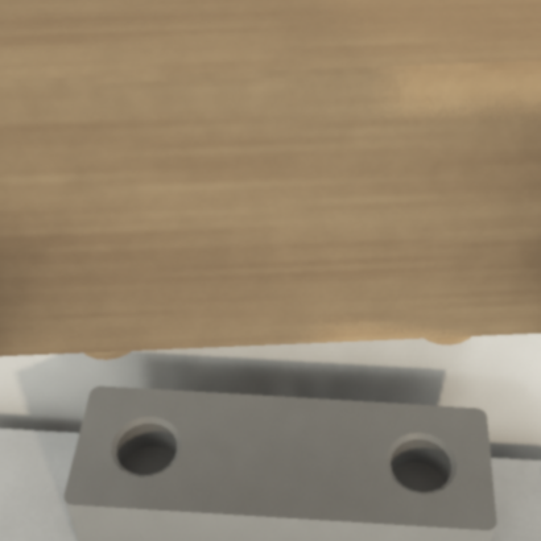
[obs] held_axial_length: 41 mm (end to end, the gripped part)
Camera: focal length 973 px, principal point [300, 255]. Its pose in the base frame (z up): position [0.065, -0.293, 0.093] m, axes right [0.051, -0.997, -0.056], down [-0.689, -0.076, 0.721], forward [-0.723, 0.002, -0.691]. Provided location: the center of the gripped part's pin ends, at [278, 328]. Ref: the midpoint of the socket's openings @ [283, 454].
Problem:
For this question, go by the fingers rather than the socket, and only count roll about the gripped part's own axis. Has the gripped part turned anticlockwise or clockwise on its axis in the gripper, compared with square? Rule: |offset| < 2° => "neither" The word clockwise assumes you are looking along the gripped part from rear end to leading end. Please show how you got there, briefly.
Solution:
Across its leading end, its midline runs from [76, 336] to [476, 319]
Square in the fingers, that would run from [76, 336] to [476, 319]
So it's rolled about 0°
Answer: neither
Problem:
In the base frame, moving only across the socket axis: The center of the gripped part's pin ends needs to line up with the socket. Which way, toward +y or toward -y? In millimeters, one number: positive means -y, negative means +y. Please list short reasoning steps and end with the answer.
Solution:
Move to the right ≈ 0.9 mm, along [0.03, -1.00, -0.06]
Move away from the viewer ≈ 2.2 mm, along [0.00, 0.06, -1.00]
y: 0.9 × -1.0 + 2.2 × 0.06 = -0.8 mm
Answer: 0.8
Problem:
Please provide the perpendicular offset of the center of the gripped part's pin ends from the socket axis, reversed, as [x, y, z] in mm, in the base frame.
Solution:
[0.0, -0.7, -2.2]
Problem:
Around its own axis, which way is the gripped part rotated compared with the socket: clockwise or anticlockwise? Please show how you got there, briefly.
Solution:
Across its leading end, its midline runs from [76, 336] to [476, 319]
Matched to the socket, that would run from [80, 320] to [479, 335]
So it's rolled about 6° anticlockwise
Answer: Anticlockwise
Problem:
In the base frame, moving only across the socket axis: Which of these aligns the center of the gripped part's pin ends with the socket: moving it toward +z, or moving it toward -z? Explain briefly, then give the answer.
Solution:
Move to the right ≈ 0.9 mm, along [0.03, -1.00, -0.06]
Move away from the viewer ≈ 2.2 mm, along [0.00, 0.06, -1.00]
z: 0.9 × -0.06 + 2.2 × -1.0 = -2.3 mm
Answer: -z
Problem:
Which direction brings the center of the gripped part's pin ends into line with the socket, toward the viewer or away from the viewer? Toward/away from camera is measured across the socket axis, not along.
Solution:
Away
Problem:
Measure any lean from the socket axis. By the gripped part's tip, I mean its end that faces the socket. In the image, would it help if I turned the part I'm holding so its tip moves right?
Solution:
No
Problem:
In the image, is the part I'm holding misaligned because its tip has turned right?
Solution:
Yes
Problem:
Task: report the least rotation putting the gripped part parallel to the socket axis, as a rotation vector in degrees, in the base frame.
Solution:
[0, 0, -2]
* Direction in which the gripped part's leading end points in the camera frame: [0.01, 0.69, 0.72]
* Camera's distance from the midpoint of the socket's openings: 13.9 cm
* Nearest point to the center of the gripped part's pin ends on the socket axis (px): [285, 314]
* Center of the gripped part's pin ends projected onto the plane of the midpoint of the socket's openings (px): [277, 467]
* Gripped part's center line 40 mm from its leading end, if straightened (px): [279, 32]
